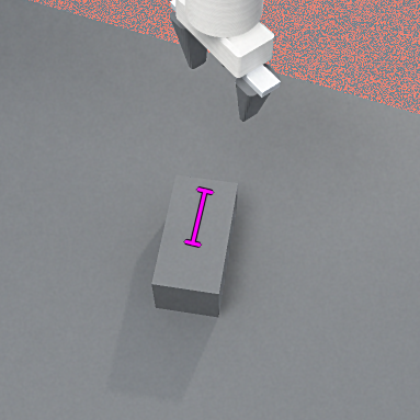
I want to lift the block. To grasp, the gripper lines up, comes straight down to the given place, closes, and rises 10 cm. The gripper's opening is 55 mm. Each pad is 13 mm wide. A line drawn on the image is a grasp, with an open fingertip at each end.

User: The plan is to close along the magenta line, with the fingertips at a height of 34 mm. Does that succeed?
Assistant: No
